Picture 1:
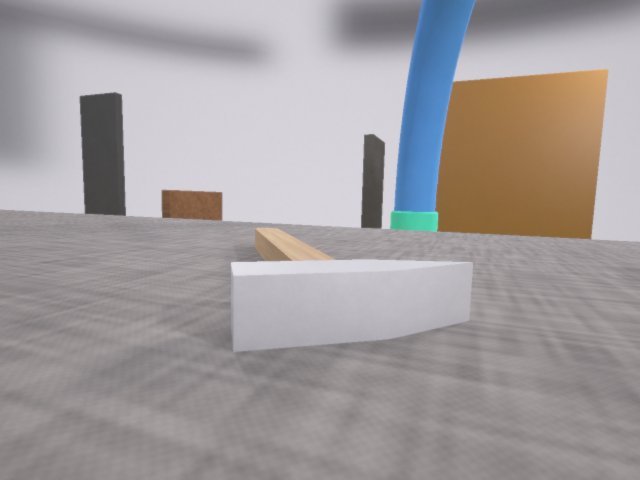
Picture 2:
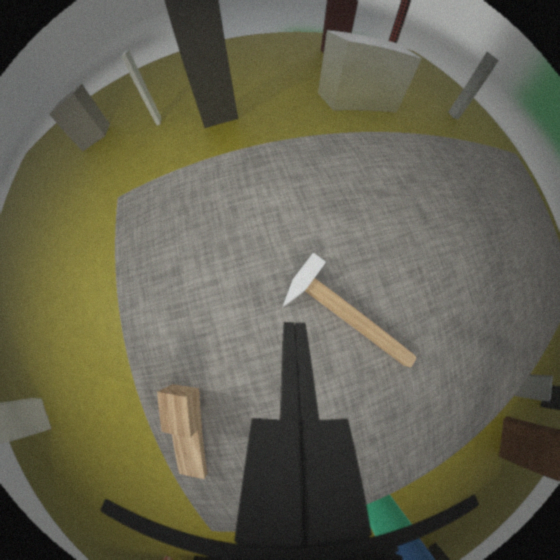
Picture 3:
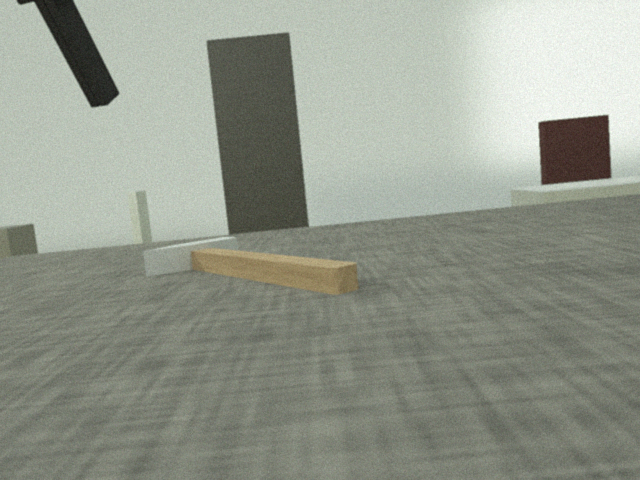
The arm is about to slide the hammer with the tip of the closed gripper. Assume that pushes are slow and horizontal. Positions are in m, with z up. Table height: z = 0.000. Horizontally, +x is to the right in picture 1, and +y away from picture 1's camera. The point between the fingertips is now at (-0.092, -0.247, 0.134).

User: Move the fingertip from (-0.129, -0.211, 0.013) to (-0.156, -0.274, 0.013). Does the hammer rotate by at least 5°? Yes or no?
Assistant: Yes
